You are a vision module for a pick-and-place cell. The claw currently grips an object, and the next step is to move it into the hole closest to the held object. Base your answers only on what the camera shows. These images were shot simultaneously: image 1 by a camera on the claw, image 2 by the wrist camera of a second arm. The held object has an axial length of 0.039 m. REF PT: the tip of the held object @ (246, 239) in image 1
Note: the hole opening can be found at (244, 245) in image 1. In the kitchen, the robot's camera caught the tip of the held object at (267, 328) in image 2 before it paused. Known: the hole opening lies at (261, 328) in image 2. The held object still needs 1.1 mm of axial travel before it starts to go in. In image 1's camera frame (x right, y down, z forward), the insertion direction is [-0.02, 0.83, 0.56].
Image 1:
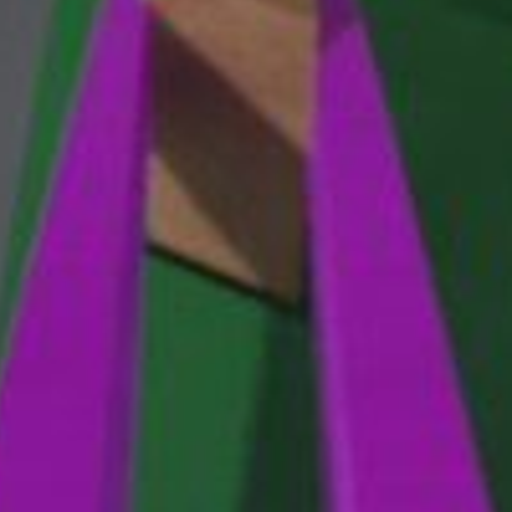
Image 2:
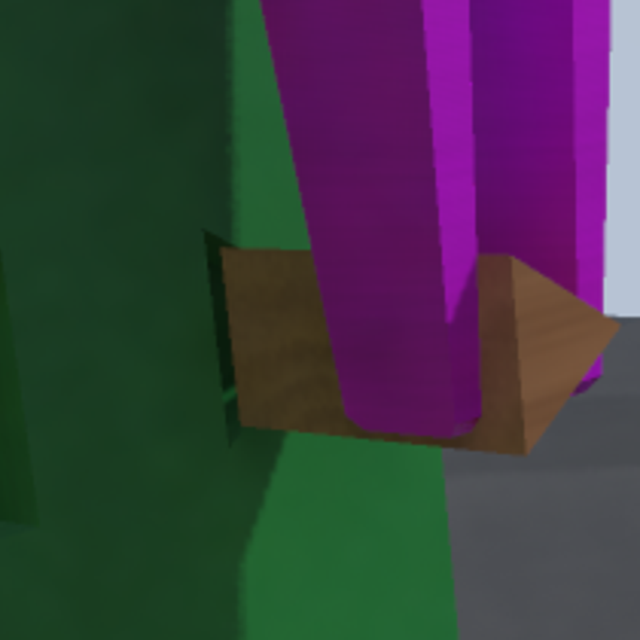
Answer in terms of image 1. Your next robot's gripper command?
It's lined up and straight, so slide it straight in.

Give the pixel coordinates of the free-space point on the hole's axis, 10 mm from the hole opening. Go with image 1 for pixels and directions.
(246, 184)

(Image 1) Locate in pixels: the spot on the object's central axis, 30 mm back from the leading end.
(251, 32)

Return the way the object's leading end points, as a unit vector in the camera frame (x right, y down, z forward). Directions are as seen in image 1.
[-0.02, 0.83, 0.56]

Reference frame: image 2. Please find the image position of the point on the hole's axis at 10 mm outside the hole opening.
(328, 331)

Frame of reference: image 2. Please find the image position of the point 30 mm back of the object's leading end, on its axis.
(483, 341)

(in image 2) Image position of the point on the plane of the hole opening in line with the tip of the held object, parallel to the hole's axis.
(260, 327)

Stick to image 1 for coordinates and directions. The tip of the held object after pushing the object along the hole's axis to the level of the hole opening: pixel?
(246, 245)
